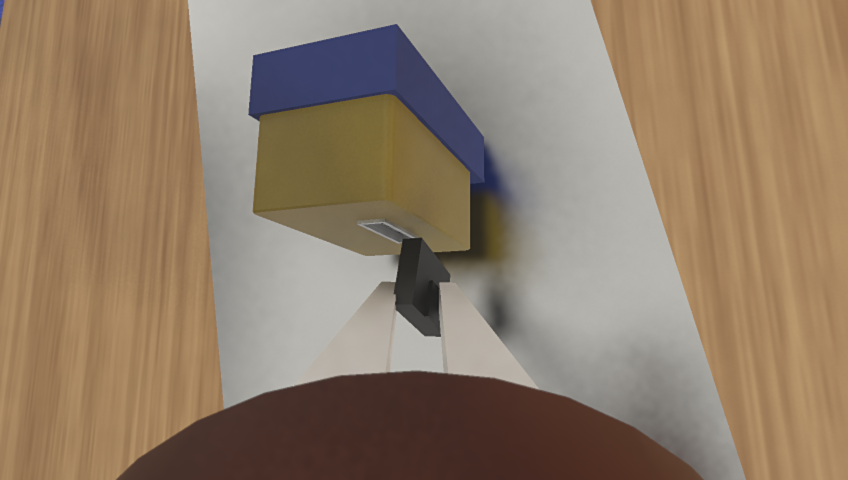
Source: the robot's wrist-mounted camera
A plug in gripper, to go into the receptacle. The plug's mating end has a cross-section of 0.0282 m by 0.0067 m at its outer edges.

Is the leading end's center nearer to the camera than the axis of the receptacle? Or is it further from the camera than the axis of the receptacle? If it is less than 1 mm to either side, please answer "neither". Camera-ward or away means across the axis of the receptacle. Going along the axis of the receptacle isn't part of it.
Further
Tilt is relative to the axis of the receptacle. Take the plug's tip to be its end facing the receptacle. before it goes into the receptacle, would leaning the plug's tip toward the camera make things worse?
no
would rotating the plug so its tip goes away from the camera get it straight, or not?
no
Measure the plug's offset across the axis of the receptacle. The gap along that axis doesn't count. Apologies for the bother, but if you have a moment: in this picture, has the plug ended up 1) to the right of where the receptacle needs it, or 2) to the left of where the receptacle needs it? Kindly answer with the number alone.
1
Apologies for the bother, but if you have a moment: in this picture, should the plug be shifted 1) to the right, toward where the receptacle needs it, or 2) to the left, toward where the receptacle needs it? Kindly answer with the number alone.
2
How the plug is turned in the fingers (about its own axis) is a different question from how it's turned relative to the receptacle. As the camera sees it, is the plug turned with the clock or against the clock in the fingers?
against
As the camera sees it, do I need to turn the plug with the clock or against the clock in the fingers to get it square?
with
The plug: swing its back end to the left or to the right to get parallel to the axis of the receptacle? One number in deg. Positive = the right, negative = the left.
7.1
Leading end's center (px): [427, 257]
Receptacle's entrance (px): [391, 233]
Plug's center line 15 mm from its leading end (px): [422, 298]
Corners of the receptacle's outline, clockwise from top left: [362, 224], [382, 223], [417, 241], [399, 242]
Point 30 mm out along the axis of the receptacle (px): [389, 324]
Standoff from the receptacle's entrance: 7 mm
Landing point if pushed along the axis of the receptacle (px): [428, 235]
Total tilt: 16.0°
